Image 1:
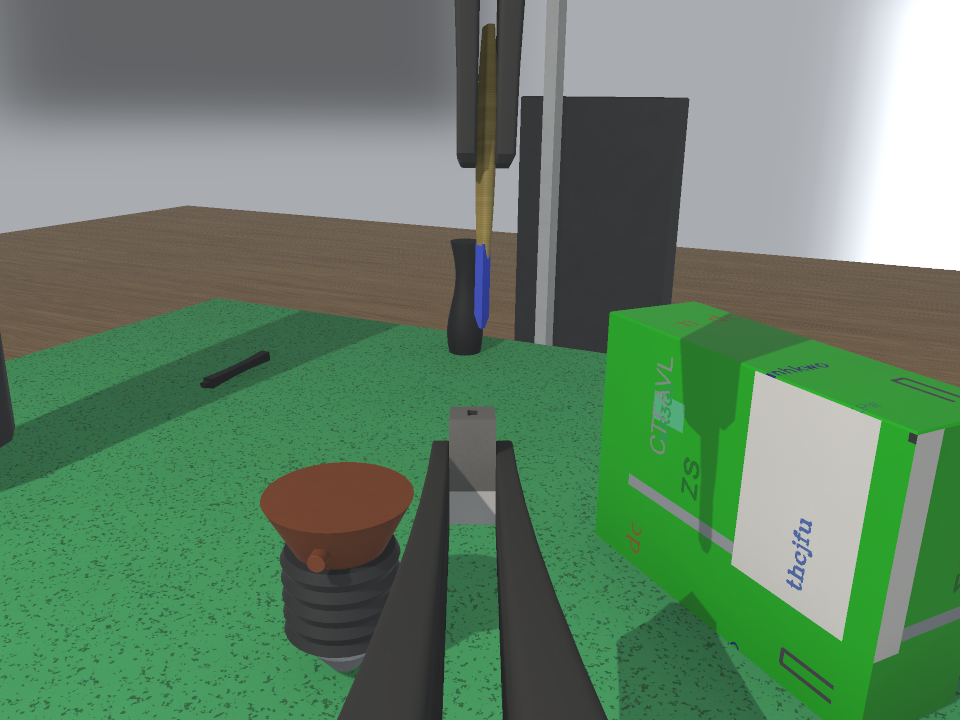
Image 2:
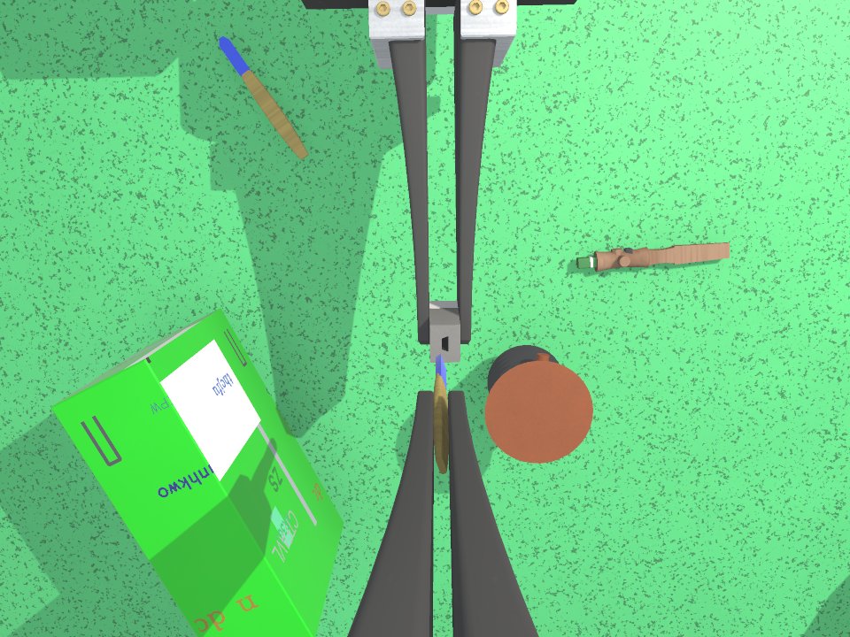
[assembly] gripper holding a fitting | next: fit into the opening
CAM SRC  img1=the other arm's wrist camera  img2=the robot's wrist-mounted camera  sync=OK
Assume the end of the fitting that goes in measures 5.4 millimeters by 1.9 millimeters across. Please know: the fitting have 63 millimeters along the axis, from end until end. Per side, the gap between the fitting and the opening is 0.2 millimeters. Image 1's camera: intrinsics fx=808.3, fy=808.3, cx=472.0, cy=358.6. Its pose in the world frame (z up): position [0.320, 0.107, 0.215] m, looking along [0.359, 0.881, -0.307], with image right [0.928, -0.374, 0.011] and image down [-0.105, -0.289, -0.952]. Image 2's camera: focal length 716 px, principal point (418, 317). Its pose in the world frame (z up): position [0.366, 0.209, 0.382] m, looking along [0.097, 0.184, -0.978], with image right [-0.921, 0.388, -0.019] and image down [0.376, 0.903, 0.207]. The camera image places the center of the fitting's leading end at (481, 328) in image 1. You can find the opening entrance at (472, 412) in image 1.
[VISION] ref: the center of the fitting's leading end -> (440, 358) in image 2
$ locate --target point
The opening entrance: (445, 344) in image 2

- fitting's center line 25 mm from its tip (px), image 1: (484, 212)
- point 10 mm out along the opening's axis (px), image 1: (472, 369)
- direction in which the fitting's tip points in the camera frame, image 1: [-0.02, 0.98, 0.17]
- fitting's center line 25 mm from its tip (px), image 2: (440, 393)
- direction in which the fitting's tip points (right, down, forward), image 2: [0.03, -0.34, 0.94]
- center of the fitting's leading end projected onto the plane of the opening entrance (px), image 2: (439, 334)
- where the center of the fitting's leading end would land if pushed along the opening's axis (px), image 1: (481, 416)
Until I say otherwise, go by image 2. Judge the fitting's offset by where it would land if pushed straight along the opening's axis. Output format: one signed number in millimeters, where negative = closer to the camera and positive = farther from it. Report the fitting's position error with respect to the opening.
-4
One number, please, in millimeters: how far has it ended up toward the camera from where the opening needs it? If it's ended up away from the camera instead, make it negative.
+4 mm
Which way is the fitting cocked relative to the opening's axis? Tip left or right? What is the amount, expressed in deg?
1 deg right
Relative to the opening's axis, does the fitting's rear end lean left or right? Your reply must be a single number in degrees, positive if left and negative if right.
1
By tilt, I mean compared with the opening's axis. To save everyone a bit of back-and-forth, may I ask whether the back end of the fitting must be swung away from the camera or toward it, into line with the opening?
Away
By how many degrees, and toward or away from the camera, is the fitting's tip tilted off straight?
2 degrees, away from the camera.
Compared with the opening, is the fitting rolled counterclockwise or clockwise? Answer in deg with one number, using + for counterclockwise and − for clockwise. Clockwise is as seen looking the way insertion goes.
18
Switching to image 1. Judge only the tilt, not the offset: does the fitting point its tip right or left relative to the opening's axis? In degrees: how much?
1 deg left
